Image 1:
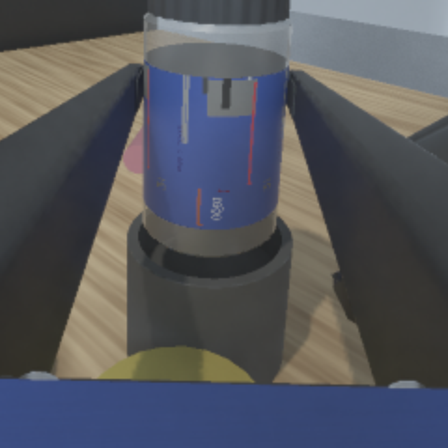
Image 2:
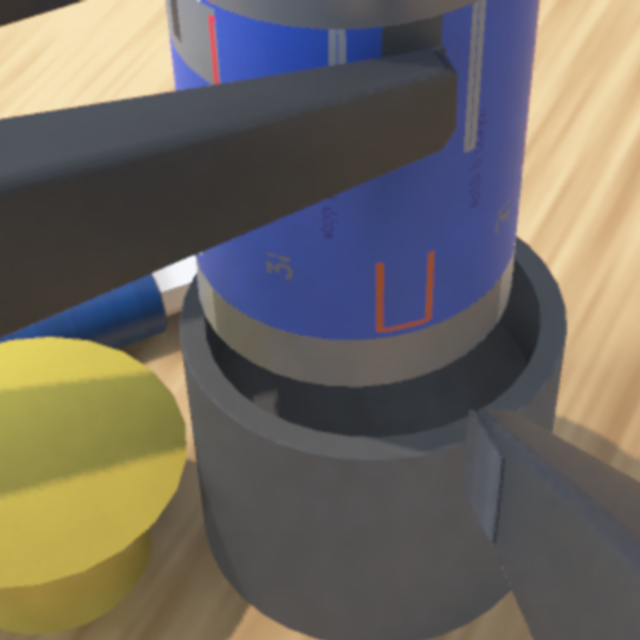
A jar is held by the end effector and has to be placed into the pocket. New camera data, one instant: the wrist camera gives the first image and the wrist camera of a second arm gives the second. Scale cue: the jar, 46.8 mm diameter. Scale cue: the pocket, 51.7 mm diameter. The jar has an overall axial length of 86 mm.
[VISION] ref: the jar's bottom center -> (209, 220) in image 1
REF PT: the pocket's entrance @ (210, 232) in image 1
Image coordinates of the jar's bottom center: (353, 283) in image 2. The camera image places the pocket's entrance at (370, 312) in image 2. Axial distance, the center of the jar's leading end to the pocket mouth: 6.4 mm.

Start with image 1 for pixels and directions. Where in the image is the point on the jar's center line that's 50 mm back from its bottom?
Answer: (215, 85)

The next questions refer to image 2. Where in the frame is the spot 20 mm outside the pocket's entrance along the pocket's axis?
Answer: (371, 211)

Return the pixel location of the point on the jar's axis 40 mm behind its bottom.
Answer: (351, 57)

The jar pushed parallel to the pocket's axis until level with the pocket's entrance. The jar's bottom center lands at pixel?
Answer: (353, 314)

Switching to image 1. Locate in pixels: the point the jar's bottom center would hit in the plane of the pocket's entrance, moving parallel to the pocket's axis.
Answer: (208, 236)

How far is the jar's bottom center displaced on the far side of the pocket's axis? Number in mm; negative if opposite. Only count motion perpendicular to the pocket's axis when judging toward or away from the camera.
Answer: -2.7

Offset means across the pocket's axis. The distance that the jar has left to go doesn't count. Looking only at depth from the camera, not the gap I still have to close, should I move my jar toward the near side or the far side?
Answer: Toward the far side.

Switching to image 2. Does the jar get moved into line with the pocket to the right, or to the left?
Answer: right

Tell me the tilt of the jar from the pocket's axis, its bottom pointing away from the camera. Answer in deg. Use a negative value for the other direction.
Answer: 0
